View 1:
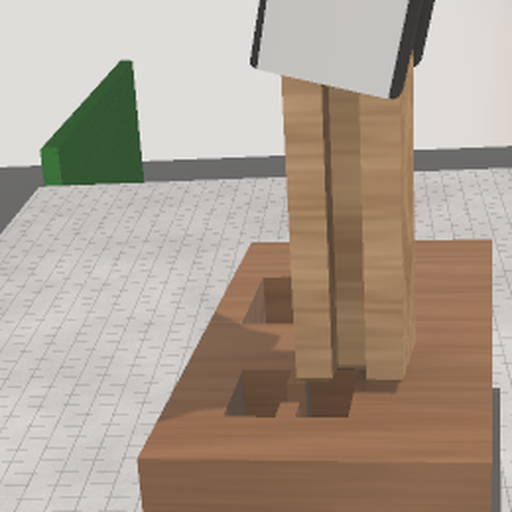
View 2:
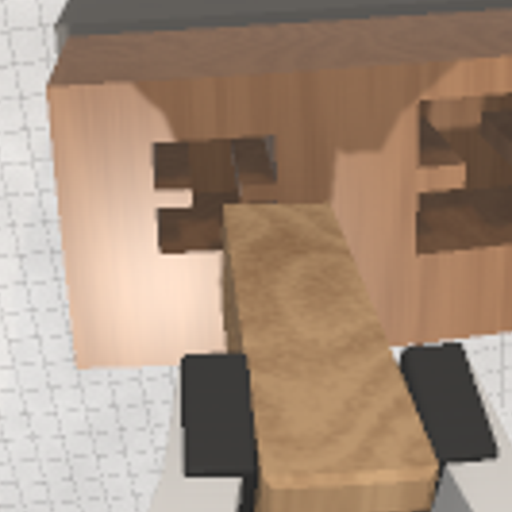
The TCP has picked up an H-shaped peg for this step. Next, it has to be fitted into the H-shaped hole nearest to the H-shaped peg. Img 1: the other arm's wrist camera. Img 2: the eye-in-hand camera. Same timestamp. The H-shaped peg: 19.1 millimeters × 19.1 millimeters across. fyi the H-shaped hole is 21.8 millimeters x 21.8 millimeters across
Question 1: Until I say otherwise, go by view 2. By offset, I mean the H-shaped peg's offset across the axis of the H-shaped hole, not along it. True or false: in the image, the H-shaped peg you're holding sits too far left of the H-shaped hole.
False
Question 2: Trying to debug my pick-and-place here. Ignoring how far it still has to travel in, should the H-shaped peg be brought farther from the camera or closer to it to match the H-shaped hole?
Closer
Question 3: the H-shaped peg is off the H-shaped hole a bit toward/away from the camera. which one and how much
away, 12.0 mm
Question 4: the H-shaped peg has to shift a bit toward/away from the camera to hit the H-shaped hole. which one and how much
toward, 12.0 mm
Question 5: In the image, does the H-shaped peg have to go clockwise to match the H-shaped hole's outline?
No.
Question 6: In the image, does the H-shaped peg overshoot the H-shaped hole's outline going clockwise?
Yes.
